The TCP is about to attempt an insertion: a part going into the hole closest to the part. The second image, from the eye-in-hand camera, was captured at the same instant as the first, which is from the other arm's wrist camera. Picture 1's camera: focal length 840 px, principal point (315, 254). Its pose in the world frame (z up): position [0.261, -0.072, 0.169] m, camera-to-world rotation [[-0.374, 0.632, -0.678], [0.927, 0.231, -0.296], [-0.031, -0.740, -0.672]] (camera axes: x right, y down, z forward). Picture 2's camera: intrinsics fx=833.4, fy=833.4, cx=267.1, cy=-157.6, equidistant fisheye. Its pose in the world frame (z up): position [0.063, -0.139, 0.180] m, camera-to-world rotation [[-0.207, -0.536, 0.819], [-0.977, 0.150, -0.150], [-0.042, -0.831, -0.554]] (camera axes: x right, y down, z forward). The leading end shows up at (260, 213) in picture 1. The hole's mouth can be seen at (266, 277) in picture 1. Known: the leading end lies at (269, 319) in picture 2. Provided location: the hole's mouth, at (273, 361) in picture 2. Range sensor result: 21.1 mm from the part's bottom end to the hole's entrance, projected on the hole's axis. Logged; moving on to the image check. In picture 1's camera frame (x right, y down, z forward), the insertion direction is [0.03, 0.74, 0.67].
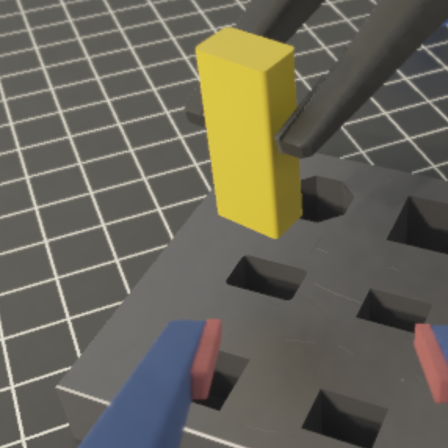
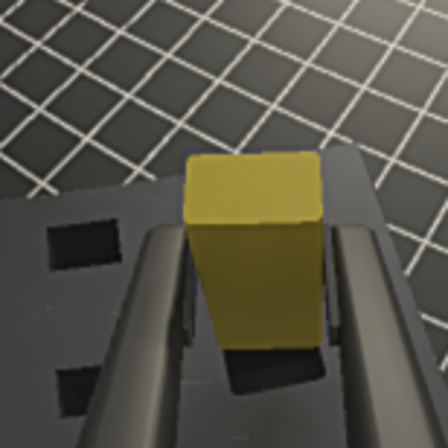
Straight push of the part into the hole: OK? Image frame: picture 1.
No. Roll the part 12° counterclockwise, as seen from its tail end. Then slide it straight in.
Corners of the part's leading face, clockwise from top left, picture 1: (216, 213), (244, 188), (304, 213), (276, 240)
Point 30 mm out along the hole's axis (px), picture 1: (257, 183)
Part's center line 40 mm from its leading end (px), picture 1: (246, 64)
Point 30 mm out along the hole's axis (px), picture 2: (266, 299)
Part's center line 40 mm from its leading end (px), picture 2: (254, 202)
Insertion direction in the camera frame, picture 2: [0.04, 0.83, 0.55]
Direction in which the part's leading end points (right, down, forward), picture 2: [0.05, 0.83, 0.55]
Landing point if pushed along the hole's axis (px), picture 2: (273, 360)
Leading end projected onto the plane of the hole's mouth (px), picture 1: (266, 277)
